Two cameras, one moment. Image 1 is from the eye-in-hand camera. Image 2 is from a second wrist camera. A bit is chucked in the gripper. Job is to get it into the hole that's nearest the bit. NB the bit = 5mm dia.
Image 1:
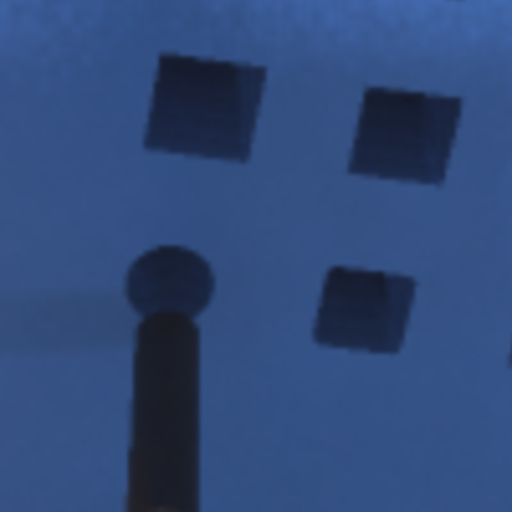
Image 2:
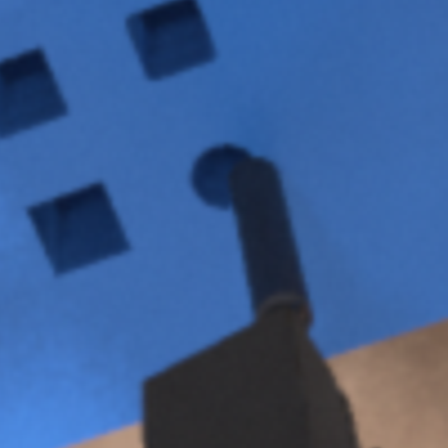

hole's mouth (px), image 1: (169, 285)
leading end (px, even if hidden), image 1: (168, 334)
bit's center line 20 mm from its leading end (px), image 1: (163, 483)
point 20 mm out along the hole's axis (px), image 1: (180, 428)
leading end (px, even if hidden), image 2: (253, 177)
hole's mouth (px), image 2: (226, 177)
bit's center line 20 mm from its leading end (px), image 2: (275, 280)
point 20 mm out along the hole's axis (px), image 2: (239, 268)
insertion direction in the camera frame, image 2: [-0.06, -0.54, 0.84]
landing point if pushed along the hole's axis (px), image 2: (251, 166)
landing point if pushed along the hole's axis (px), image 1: (166, 315)
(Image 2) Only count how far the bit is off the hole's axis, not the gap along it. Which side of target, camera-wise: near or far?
Near.
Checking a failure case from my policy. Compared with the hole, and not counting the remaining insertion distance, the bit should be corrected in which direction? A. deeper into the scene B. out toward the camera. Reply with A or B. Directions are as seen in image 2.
A
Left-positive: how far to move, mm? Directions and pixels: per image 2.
2.6 mm
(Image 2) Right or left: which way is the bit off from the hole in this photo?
It's off to the right.
